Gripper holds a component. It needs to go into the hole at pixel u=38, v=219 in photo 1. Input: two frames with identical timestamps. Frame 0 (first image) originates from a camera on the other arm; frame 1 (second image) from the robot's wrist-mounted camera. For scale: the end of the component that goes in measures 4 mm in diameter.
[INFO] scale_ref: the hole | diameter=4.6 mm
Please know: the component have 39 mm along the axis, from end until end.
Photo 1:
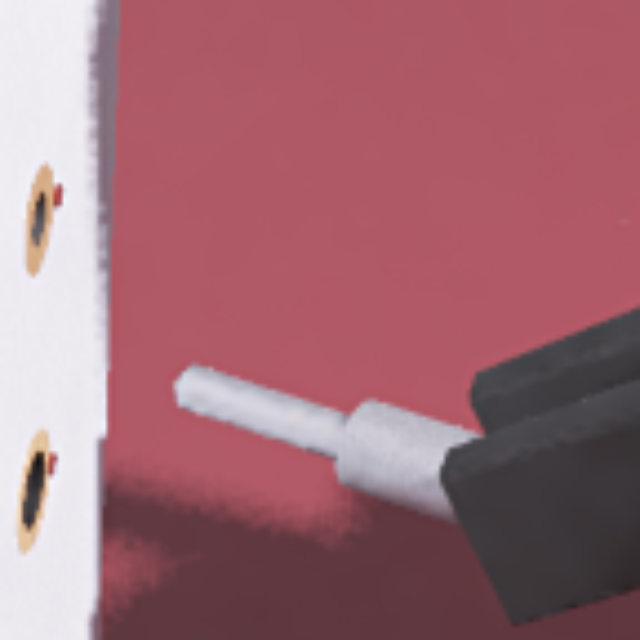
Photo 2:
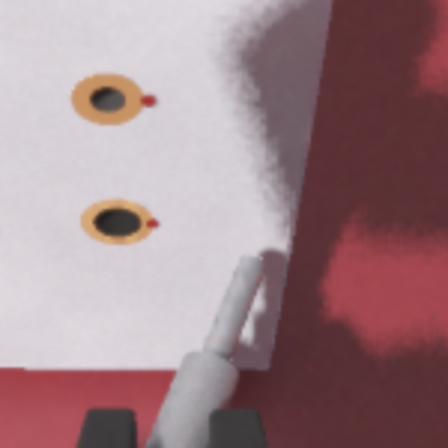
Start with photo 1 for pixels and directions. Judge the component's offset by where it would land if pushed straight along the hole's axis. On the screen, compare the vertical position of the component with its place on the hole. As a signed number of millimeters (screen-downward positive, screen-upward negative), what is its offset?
+12 mm
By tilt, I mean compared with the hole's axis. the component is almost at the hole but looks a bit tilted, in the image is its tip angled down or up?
its tip is angled up.
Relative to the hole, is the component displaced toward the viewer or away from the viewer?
Away from the viewer
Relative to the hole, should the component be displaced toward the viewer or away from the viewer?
Toward the viewer
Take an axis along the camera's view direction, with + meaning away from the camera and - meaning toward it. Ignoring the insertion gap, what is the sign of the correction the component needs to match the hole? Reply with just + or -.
-
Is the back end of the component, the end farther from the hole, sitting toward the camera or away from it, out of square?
Toward the camera
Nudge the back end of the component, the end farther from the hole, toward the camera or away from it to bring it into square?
Away from it
